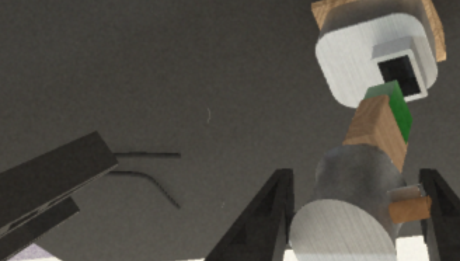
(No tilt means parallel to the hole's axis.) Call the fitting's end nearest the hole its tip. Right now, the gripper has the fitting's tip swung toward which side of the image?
Right

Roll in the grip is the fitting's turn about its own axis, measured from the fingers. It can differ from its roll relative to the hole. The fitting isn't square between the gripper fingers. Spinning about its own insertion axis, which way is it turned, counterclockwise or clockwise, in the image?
counterclockwise

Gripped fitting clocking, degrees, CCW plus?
+23°

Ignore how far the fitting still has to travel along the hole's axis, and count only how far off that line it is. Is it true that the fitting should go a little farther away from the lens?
Yes

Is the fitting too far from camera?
No

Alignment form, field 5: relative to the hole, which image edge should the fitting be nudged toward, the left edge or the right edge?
Right edge

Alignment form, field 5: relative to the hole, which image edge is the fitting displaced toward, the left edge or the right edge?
Left edge

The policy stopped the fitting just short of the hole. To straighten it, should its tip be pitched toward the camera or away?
Its tip should be pitched toward the camera.
